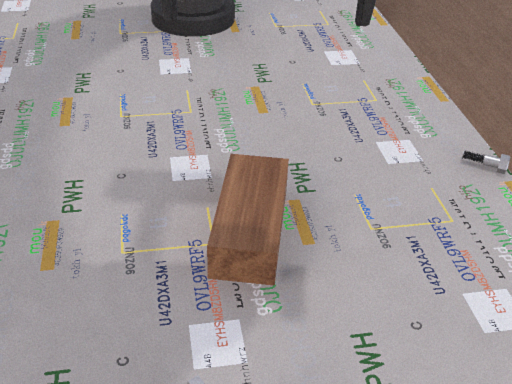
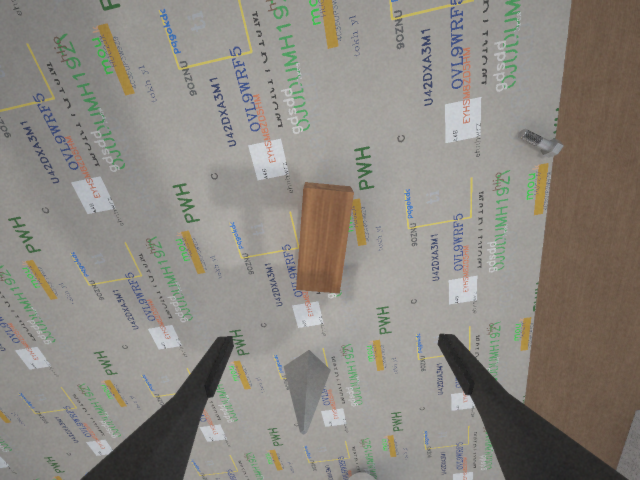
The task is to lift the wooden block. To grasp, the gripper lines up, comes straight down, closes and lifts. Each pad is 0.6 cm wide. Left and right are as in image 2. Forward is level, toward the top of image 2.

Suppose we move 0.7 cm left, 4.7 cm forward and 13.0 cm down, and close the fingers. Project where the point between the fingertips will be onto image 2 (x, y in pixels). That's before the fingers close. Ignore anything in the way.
(320, 185)

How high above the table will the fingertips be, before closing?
1.5 cm

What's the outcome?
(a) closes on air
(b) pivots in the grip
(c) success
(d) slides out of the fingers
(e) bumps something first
d

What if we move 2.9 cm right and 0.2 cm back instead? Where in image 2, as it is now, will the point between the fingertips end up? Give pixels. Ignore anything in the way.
(398, 344)

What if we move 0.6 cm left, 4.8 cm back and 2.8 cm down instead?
(321, 369)
